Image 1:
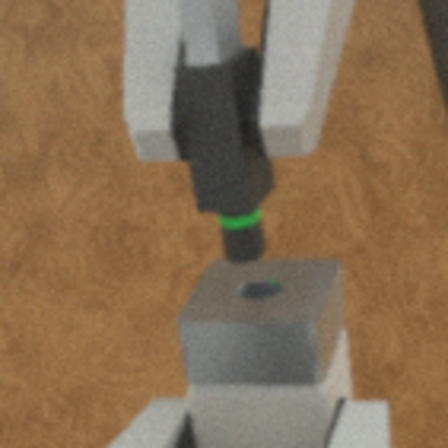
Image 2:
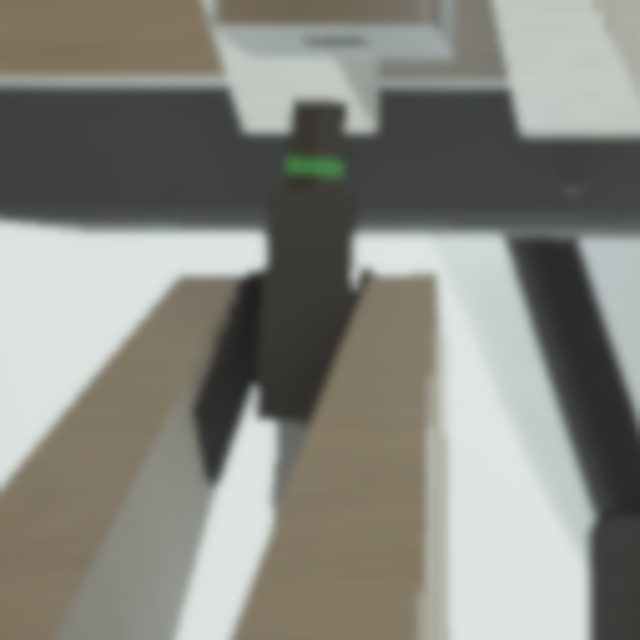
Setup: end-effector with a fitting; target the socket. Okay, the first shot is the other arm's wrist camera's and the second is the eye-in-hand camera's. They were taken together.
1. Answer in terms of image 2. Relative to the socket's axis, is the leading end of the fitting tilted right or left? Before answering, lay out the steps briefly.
Leading end at (320, 101)
20 mm back along its center line: (303, 349)
If it were straight, that would be at (316, 349)
The difference has a component of 12.6 px left
At about 12.28 px/mm, that's 12.6 / 12.28 = 1.0 mm
Its rear end leans asin(1.0 / 20) = 3° that way, so its leading end points right
So: Right

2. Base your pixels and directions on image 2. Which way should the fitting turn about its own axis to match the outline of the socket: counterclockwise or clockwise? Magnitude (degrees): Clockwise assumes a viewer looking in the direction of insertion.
Hard to tell from this view: probably between 8 deg clockwise and 25 deg counterclockwise. I'd look again from closer, or from another side.
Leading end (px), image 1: (246, 256)
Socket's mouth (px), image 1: (261, 289)
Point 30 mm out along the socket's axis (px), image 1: (238, 57)
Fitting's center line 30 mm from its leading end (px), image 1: (210, 20)
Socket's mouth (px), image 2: (336, 42)
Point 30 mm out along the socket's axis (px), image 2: (331, 415)
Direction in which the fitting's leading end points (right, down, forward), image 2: [0.05, -1.00, 0.08]
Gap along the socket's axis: 4.8 mm
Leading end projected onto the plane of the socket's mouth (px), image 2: (321, 43)
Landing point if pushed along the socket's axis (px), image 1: (250, 290)
